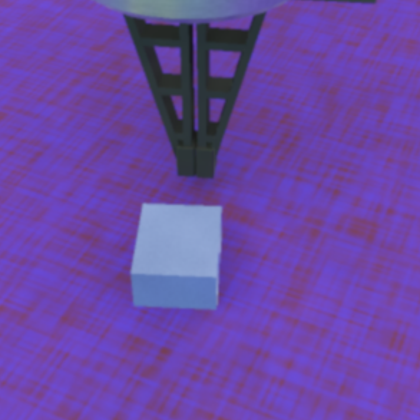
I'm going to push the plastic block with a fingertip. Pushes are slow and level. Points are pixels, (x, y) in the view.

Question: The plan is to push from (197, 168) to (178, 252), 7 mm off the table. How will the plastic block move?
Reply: It slides along with almost no turn.
